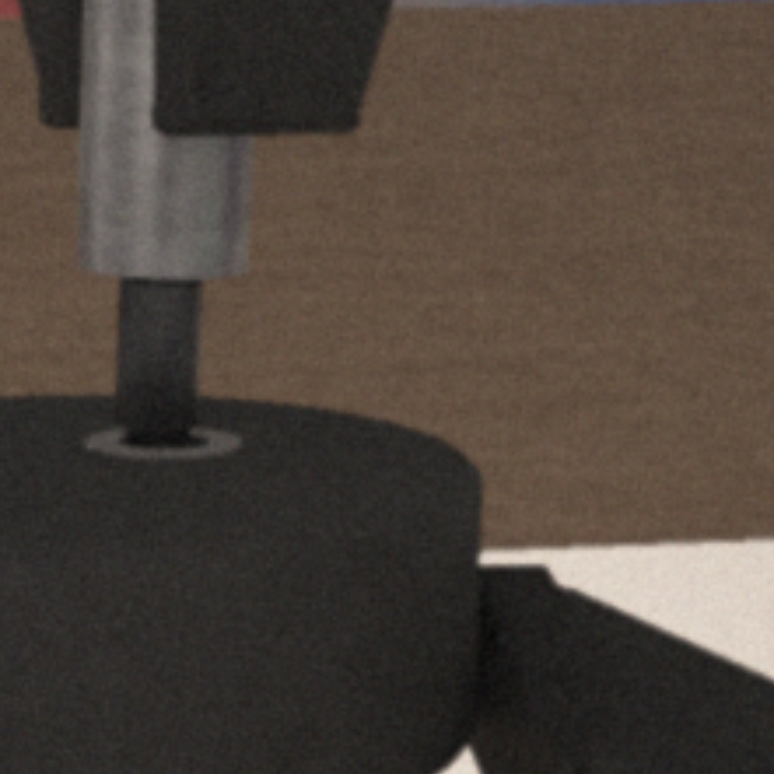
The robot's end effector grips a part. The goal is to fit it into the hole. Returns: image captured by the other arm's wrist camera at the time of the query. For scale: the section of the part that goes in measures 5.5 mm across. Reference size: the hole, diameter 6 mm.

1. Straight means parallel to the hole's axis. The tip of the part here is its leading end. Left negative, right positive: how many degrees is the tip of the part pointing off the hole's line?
-2.1°

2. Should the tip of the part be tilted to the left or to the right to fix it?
The tip should be tilted to the right.

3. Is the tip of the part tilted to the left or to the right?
The tip is tilted to the left.
